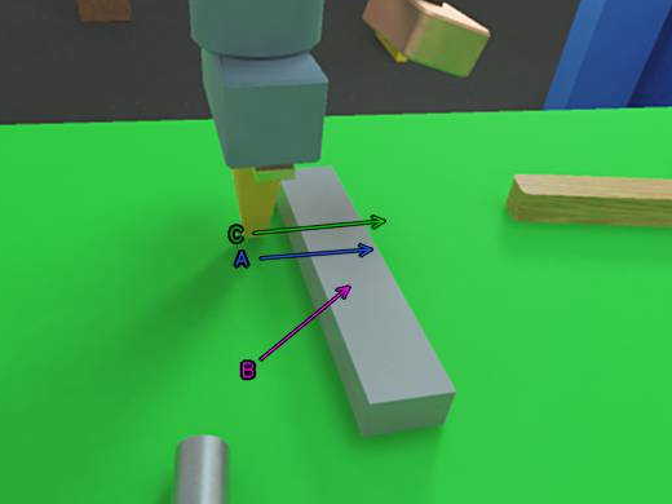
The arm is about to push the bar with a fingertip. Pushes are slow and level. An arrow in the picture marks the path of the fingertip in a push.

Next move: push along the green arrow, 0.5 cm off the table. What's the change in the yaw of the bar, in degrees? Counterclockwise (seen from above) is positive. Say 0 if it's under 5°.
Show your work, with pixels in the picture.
The push goes from (254, 233) to (383, 221).
In the picture, it goes mostly right.
The center of mass is at (343, 272). Projected to the push's height, it's at (342, 281).
The push's line passes above the center of mass.
Pushing right, above the center of mass, turns it clockwise.
Answer: -36
